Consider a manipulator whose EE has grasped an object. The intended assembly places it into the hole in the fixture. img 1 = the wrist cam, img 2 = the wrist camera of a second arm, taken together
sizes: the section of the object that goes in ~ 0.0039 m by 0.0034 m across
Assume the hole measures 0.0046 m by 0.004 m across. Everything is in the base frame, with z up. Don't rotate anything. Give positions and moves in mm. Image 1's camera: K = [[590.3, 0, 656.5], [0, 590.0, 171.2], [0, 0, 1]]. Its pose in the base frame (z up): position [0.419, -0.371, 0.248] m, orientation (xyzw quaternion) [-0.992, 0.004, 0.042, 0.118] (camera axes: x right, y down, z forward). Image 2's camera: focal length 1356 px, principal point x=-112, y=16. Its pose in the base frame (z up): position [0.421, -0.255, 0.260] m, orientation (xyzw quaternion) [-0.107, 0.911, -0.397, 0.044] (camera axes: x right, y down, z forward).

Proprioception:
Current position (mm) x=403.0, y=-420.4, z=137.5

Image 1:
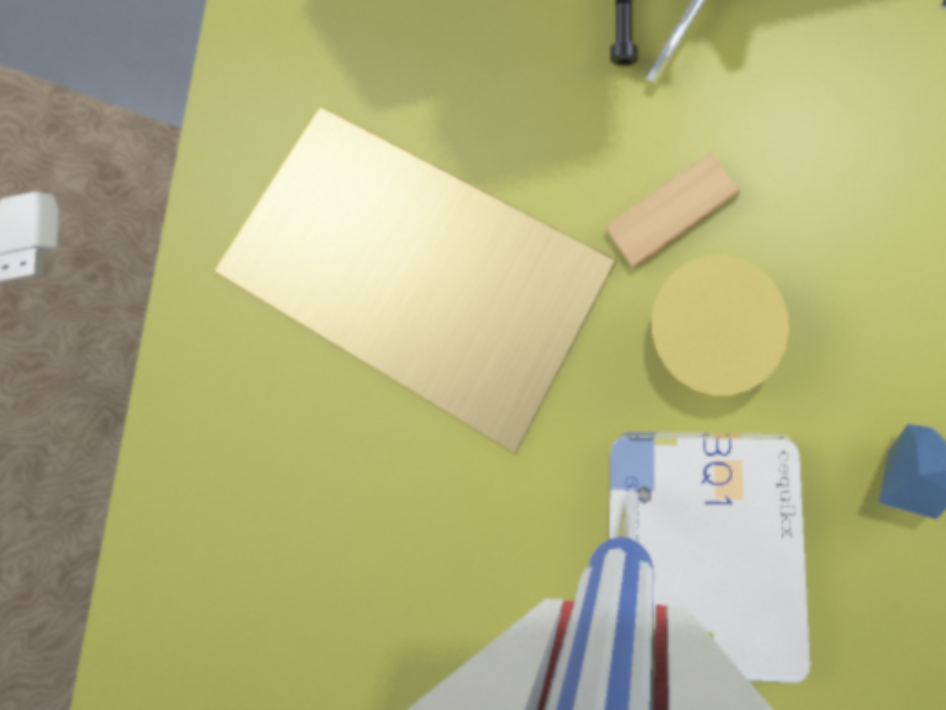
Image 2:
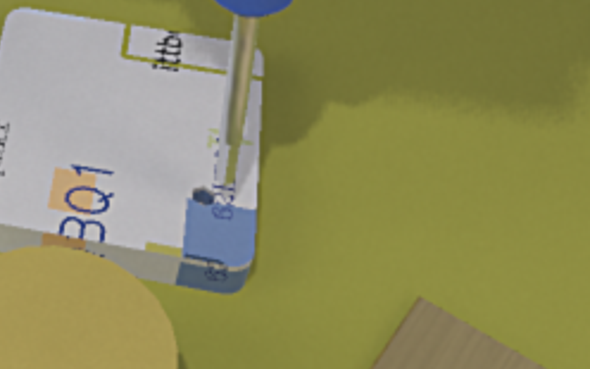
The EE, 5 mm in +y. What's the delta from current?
x=0.0, y=5.0, z=0.0
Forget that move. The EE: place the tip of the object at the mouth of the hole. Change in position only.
x=2.4, y=-1.5, z=-7.1
